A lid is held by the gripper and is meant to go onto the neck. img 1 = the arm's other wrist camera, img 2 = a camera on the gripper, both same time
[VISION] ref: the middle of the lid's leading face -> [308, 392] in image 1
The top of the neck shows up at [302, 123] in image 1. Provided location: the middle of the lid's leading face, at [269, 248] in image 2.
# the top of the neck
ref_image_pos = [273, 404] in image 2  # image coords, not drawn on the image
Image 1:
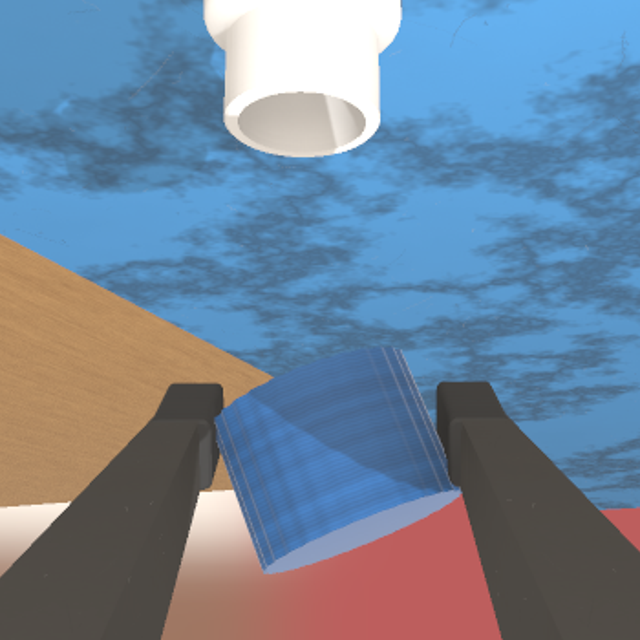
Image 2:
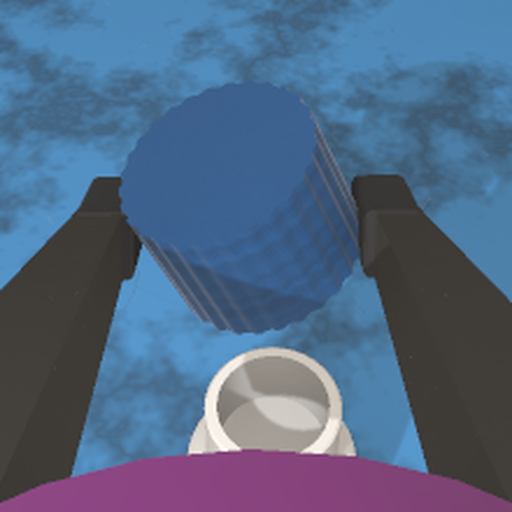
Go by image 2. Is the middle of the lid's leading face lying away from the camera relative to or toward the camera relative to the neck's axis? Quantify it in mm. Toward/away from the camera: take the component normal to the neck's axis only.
0.1 mm away
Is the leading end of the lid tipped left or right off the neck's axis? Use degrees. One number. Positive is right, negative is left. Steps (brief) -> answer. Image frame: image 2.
Leading end at [269, 248]
20 mm back along its center line: [225, 174]
If it were straight, that would be at [270, 166]
The difference has a component of 45.6 px left
At about 6.4 px/mm, that's 45.6 / 6.4 = 7.1 mm
Its back end leans asin(7.1 / 20) = 21° that way, so its leading end points right
=> 21
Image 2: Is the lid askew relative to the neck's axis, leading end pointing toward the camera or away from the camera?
Away
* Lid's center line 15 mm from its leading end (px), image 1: [342, 479]
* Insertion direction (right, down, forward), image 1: [-0.01, -0.94, 0.34]
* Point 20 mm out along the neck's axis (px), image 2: [274, 347]
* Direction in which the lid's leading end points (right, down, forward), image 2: [0.35, 0.69, 0.64]
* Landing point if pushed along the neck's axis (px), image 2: [266, 404]
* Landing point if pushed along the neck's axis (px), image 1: [309, 124]
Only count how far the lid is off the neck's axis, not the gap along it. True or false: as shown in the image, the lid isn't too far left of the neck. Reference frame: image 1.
True
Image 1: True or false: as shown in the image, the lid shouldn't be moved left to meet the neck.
False
